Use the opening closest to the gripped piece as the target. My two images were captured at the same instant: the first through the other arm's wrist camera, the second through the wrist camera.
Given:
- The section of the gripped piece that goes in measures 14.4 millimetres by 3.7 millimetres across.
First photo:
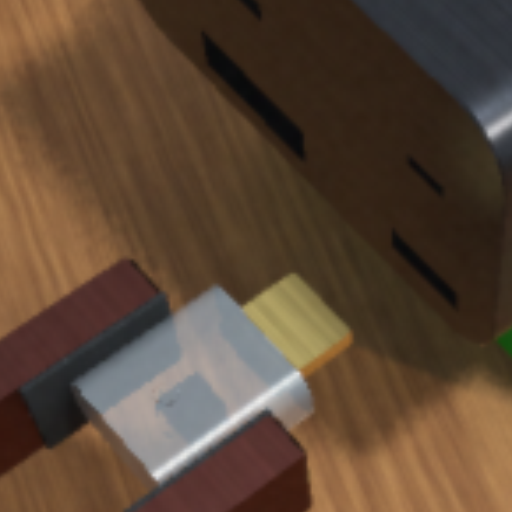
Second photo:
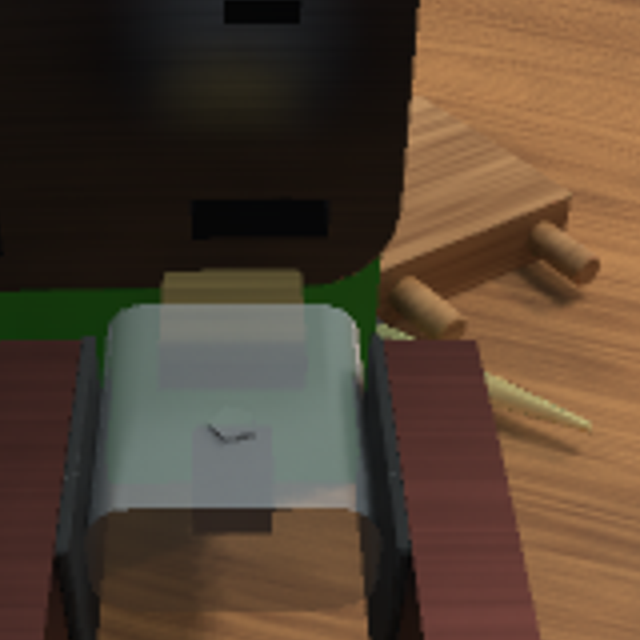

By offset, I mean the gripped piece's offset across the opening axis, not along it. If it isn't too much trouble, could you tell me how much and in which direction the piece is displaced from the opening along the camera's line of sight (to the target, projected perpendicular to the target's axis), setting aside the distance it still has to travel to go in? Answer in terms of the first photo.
2.0 mm toward the camera
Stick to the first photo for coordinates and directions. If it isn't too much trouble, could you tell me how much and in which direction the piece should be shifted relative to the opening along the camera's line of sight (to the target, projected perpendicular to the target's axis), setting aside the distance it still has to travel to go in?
2.0 mm away from the camera
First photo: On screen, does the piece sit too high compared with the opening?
Yes
